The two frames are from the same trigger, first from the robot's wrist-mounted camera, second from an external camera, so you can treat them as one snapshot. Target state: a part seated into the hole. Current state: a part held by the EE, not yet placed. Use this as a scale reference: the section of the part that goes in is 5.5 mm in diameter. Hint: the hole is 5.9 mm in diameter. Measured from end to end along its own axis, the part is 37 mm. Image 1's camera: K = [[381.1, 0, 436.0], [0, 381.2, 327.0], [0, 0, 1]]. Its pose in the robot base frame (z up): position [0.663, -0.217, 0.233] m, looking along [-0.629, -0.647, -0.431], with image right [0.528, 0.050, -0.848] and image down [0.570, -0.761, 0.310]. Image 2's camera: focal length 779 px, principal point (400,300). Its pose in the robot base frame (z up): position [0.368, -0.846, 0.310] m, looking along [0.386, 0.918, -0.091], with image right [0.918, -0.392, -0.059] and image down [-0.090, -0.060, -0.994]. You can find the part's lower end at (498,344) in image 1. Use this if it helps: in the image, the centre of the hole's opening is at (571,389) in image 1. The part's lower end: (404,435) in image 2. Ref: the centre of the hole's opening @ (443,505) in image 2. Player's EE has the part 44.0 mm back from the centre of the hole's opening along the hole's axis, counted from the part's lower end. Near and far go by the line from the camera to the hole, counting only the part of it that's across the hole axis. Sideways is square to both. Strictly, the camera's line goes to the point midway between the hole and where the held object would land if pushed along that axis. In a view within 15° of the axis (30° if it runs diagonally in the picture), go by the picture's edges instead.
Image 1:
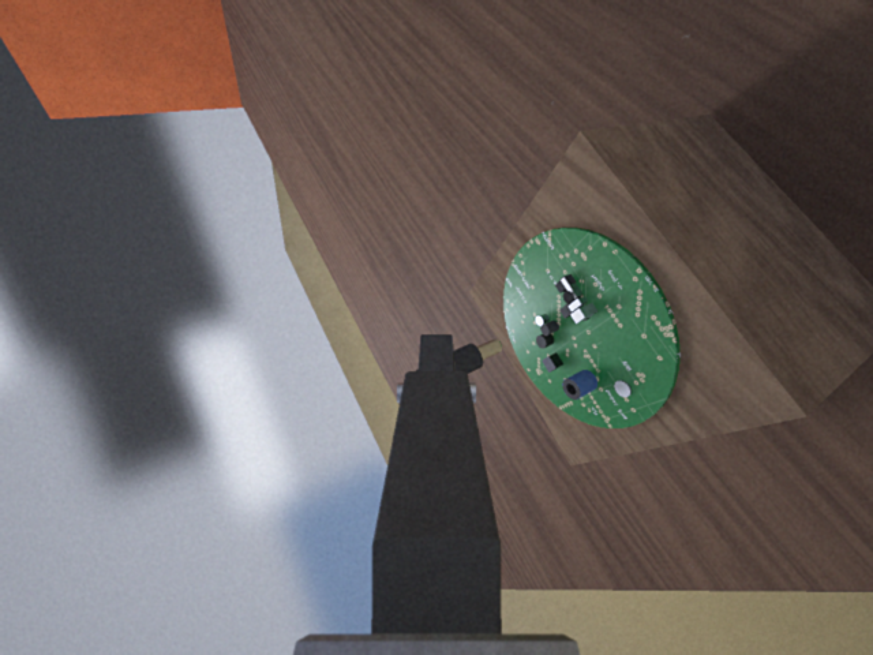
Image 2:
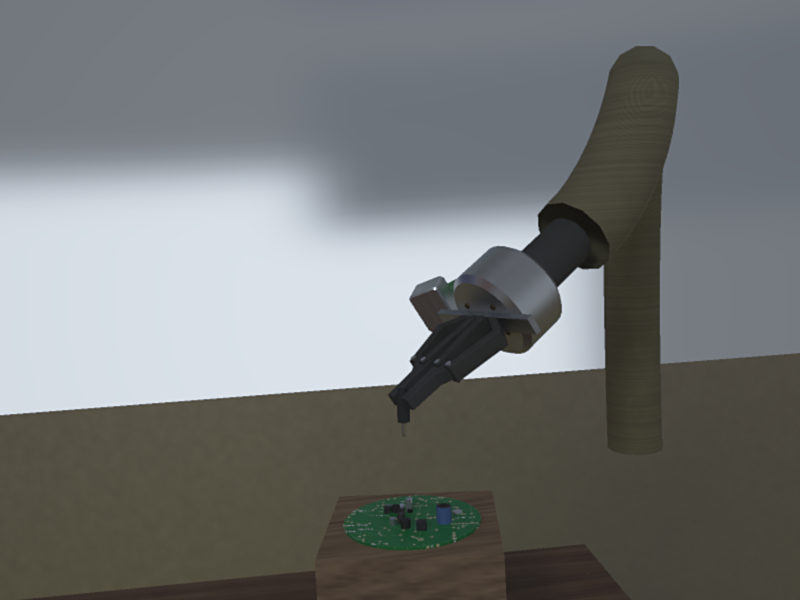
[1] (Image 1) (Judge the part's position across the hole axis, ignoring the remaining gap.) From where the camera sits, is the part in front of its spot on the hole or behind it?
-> in front

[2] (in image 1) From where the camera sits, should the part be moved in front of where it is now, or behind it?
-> behind

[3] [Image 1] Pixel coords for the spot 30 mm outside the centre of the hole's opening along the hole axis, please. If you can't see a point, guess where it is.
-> (523,415)

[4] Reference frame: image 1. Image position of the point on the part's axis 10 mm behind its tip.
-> (477,354)

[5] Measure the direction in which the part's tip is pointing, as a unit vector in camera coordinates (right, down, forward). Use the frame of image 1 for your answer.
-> [0.85, -0.34, 0.41]

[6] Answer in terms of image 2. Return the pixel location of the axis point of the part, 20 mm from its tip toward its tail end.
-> (403,409)

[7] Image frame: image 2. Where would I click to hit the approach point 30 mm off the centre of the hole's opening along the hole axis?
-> (441,464)

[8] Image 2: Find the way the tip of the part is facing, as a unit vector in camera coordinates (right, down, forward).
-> [0.04, 0.99, 0.12]

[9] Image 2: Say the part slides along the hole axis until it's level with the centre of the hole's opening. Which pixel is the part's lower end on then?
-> (407,492)

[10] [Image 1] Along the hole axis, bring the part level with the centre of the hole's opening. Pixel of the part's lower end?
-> (579,310)

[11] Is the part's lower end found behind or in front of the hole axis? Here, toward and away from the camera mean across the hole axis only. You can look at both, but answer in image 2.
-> behind

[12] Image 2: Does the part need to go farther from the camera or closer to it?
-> Closer to the camera, by 32.7 mm.
